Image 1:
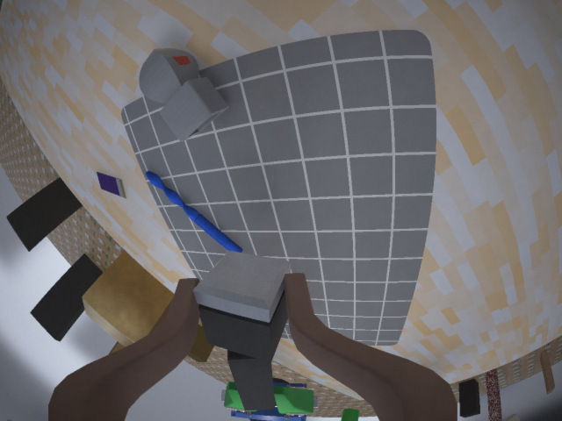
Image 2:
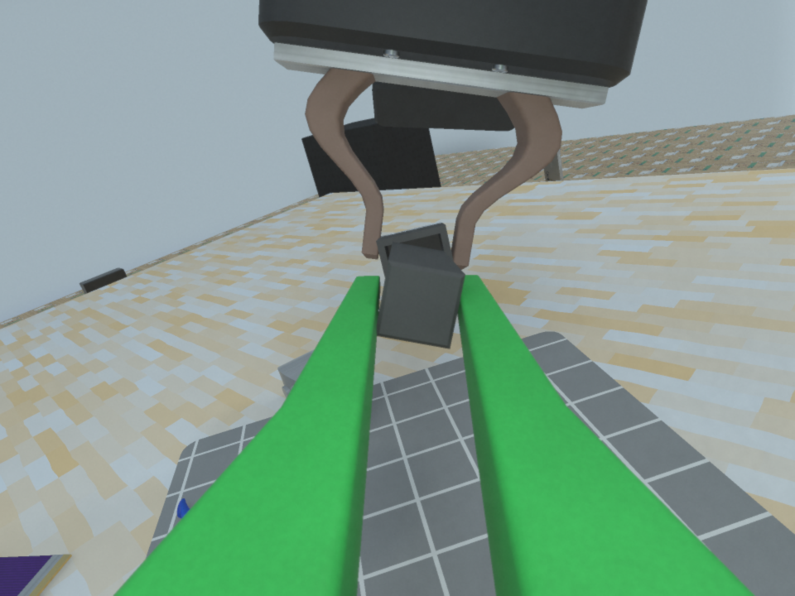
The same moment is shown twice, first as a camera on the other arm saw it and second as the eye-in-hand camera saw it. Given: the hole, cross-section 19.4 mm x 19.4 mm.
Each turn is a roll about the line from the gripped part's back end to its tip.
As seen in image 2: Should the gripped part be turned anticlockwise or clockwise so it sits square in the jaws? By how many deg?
Anticlockwise, 11°
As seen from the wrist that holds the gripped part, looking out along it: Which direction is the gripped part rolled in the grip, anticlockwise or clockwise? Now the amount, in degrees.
Clockwise, 11°
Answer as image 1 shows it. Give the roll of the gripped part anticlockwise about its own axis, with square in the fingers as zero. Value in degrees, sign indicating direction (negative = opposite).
11
